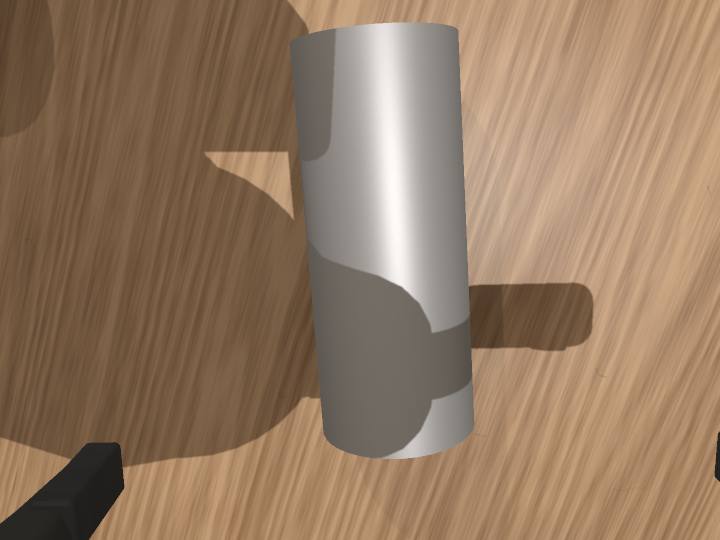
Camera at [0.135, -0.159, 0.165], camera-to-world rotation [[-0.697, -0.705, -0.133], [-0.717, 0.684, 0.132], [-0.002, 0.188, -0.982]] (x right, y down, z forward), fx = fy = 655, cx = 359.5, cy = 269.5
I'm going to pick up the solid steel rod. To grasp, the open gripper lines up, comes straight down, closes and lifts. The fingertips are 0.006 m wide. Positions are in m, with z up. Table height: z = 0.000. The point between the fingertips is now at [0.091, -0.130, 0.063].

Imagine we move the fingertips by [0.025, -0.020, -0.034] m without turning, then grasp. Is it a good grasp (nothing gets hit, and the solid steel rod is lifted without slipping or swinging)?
No

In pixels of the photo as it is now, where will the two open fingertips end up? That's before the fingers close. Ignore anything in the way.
[155, 244] and [629, 233]

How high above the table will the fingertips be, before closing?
0.029 m

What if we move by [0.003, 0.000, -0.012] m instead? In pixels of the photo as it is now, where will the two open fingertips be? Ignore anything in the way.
[135, 424] and [671, 413]

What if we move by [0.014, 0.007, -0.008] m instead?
[55, 417] and [611, 406]

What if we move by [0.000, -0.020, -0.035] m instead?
[243, 327] and [700, 318]

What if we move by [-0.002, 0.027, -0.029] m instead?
[93, 485] and [550, 476]

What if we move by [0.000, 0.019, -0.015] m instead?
[84, 492] and [594, 482]

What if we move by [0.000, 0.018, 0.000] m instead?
[51, 534] and [629, 523]
